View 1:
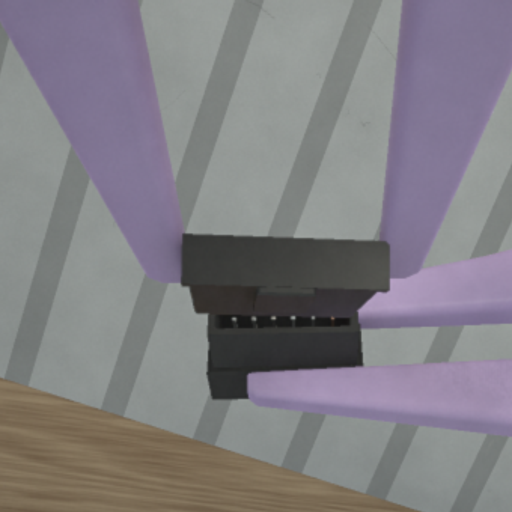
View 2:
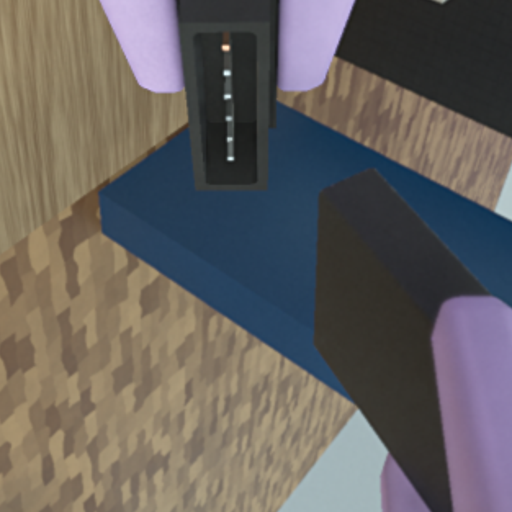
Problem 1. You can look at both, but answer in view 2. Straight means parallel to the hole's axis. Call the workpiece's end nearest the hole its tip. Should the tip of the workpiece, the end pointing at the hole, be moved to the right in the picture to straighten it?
Yes
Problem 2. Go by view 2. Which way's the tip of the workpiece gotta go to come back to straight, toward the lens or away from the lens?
Toward
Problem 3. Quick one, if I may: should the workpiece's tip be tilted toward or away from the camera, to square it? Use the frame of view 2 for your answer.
Toward
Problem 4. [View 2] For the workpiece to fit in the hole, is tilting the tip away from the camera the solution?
No
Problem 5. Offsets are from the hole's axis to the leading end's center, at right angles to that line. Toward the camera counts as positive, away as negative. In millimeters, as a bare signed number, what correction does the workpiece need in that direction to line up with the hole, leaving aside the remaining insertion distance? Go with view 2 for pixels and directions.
1
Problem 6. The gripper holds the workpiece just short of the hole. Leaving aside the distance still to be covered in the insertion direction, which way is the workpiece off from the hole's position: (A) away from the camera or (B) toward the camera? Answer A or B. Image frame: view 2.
A
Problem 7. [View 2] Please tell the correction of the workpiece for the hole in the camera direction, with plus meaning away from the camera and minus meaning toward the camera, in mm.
-1 mm
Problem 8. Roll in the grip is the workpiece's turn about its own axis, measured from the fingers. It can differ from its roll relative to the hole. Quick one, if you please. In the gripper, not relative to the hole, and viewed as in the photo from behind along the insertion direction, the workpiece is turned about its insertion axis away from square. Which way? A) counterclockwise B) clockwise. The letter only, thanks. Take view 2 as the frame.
B
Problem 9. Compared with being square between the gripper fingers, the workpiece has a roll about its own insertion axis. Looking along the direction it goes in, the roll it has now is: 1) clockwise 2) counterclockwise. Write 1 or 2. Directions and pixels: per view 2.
1
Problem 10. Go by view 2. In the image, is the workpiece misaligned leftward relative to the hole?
No
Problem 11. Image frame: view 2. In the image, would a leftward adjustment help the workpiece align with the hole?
Yes
